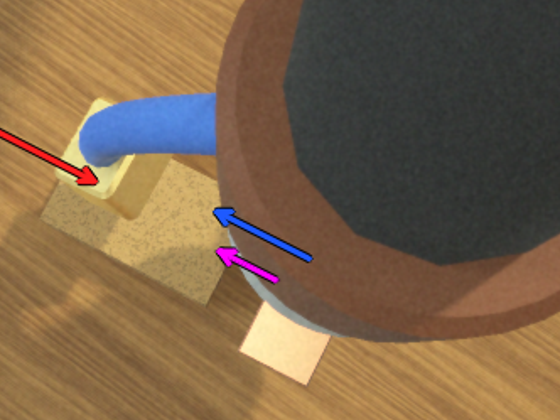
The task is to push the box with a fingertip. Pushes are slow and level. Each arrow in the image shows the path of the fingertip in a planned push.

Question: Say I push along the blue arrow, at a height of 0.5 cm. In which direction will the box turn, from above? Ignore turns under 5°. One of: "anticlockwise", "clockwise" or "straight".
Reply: anticlockwise

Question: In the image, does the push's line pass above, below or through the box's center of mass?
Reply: Above it

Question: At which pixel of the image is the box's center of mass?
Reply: (151, 215)

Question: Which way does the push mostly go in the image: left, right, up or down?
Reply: left

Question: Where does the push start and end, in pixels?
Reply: From (309, 258) to (216, 211)
